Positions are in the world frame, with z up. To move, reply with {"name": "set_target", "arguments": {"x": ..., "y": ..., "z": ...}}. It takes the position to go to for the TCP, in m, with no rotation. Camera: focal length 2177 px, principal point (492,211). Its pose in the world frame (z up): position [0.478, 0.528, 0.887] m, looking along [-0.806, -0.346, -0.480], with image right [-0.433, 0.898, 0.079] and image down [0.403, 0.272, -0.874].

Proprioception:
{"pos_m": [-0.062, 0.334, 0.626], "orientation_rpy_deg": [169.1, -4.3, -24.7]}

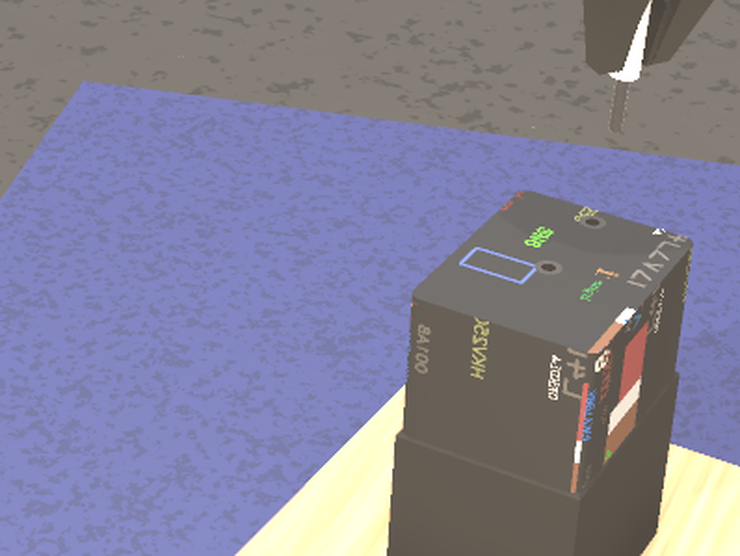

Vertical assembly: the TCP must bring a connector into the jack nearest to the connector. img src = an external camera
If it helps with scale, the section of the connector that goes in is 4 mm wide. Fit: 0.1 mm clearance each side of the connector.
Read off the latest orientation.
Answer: [169.1, -4.3, -24.7]
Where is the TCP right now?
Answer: [-0.062, 0.334, 0.626]
